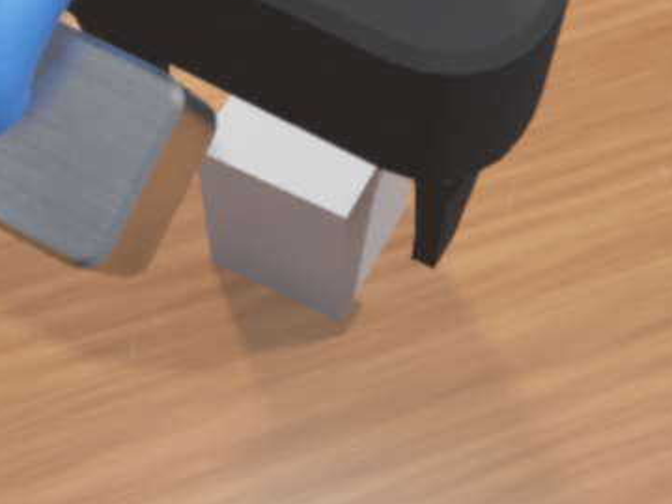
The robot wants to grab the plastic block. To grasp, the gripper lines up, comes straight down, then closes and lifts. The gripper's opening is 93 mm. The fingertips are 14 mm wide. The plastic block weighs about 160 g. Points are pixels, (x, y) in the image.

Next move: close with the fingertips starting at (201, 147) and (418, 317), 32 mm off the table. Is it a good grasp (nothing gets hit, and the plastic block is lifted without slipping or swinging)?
Yes
